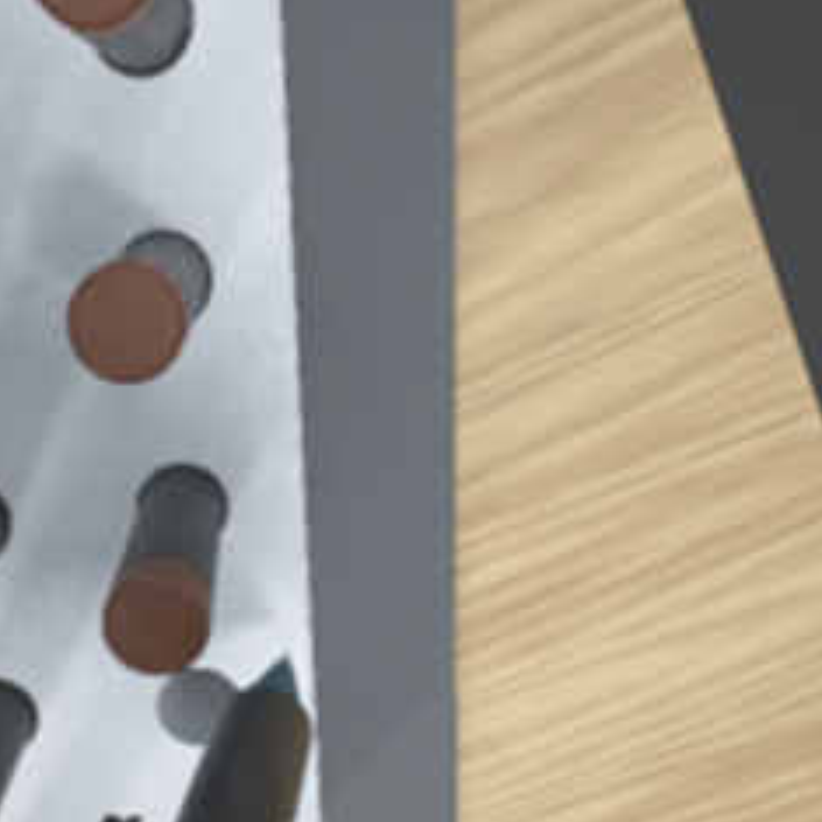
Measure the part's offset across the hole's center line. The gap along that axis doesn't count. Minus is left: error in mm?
16.5 mm
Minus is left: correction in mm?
-16.5 mm
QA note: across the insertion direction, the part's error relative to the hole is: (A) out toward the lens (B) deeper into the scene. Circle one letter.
A
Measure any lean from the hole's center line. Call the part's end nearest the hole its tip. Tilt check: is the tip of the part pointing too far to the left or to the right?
right
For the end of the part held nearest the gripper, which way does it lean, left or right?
left
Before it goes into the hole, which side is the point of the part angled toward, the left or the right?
It's angled toward the right.
